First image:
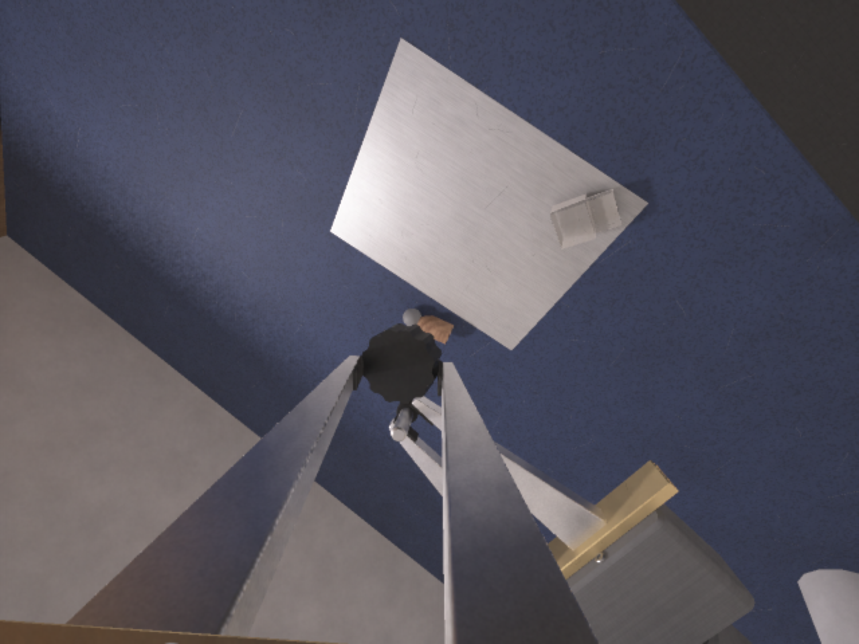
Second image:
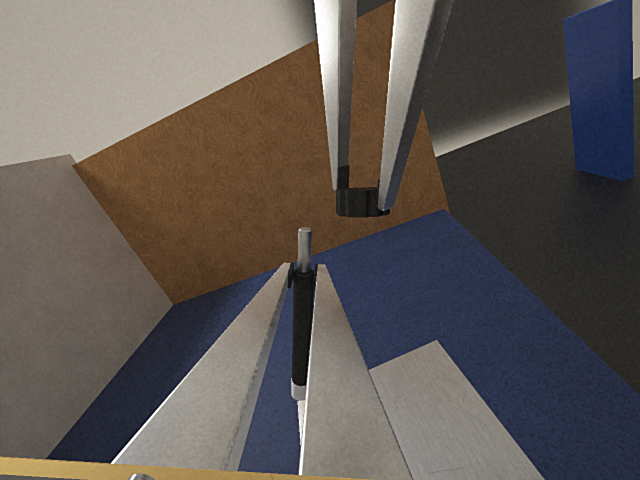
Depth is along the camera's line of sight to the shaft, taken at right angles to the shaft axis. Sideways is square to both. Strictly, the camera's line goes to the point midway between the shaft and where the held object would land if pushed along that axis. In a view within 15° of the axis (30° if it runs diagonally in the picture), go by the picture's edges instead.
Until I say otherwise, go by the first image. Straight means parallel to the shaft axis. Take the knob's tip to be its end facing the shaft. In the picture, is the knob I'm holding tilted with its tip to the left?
No
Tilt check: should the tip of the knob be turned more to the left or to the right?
left
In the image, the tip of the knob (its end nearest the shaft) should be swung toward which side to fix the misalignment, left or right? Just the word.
left
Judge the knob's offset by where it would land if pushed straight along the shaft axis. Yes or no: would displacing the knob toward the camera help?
No
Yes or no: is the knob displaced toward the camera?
Yes
